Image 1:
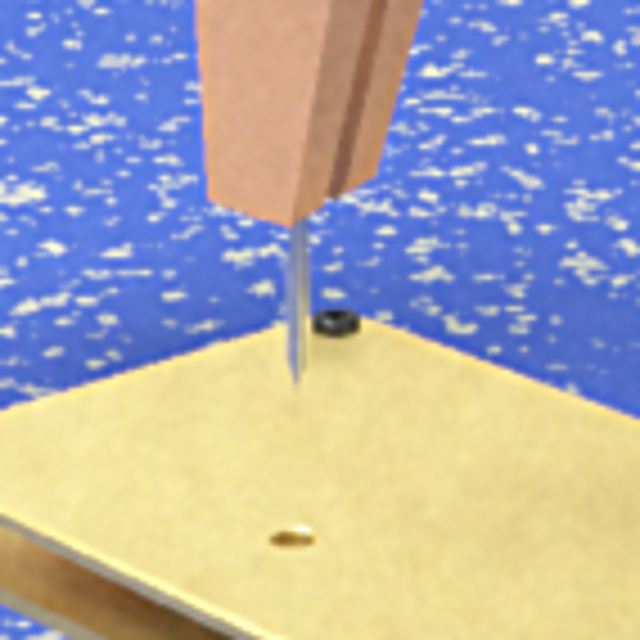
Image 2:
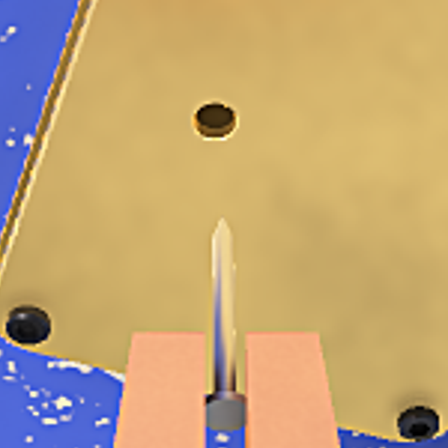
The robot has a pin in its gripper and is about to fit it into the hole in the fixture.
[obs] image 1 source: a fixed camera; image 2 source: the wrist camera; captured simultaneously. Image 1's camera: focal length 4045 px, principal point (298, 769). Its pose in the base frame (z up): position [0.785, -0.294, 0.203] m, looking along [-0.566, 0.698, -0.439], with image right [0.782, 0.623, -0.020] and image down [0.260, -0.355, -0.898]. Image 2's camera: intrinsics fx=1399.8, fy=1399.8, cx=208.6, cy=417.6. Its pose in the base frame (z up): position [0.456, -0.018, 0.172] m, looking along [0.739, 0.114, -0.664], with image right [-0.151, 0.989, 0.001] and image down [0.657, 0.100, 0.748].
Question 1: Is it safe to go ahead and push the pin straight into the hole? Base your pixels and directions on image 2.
Yes. It's lined up and straight, so slide it straight in.
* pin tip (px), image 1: (297, 391)
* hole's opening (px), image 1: (292, 538)
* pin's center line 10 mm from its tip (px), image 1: (297, 295)
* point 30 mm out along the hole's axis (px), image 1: (286, 254)
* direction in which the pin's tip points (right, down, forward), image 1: [-0.01, 0.89, 0.45]
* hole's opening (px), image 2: (215, 122)
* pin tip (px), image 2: (222, 217)
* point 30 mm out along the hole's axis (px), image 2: (216, 311)
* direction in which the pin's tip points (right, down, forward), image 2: [0.00, -0.77, 0.64]
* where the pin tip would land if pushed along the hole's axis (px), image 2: (221, 125)
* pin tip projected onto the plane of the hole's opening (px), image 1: (300, 537)
